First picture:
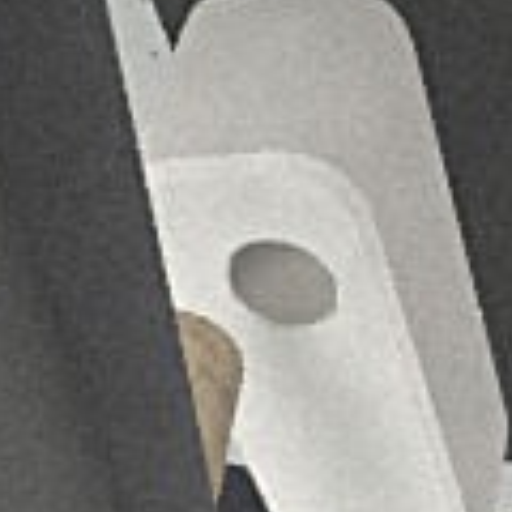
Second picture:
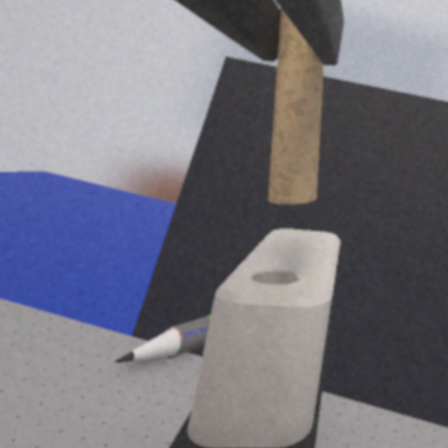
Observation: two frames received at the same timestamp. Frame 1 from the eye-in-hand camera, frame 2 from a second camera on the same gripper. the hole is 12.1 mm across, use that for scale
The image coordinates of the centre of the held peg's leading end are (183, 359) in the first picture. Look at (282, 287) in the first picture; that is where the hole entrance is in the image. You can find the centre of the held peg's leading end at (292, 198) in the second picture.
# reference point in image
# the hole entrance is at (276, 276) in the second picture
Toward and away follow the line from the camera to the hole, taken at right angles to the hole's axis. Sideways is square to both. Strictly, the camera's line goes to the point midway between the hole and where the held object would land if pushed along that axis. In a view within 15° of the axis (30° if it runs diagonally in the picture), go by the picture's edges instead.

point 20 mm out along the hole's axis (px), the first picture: (243, 426)
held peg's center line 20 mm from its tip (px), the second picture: (297, 118)
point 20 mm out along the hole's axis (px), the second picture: (290, 197)
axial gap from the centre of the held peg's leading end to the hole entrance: 21.3 mm
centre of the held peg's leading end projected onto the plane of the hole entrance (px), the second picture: (276, 290)
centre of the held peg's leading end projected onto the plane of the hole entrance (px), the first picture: (231, 207)
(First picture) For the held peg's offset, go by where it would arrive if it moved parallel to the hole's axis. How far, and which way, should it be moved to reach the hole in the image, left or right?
7.2 mm right
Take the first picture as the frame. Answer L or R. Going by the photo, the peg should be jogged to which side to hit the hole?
R
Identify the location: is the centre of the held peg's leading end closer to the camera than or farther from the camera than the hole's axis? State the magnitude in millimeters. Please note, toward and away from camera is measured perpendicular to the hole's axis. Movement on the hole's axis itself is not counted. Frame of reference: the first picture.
8.1 mm closer
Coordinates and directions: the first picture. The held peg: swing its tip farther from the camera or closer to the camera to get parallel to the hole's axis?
closer
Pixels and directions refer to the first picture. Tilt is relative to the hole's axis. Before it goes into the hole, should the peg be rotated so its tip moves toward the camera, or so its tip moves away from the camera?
It should be rotated so its tip moves toward the camera.
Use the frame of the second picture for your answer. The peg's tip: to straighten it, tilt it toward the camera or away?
Toward, by 4°.
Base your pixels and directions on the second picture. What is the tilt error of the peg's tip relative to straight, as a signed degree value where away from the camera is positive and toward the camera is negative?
+4°
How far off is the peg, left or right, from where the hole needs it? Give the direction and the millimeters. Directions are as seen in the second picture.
0.7 mm right
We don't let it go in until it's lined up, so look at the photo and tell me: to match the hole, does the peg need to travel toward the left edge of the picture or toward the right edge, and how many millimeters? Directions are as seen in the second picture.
Toward the left edge, 0.7 mm
